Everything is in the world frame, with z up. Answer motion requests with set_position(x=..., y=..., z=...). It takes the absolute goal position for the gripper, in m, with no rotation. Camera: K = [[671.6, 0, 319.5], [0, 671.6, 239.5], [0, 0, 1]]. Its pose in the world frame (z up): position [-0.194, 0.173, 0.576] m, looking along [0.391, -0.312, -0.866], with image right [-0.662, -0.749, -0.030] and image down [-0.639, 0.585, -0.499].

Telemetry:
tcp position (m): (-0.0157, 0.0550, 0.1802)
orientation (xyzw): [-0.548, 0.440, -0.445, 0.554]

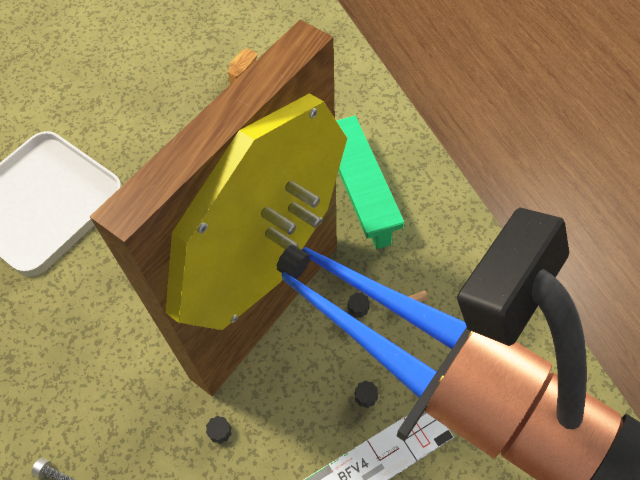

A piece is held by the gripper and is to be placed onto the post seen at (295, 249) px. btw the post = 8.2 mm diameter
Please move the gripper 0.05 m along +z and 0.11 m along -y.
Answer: set_position(x=-0.0157, y=-0.0550, z=0.2302)
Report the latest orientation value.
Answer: [-0.548, 0.440, -0.445, 0.554]
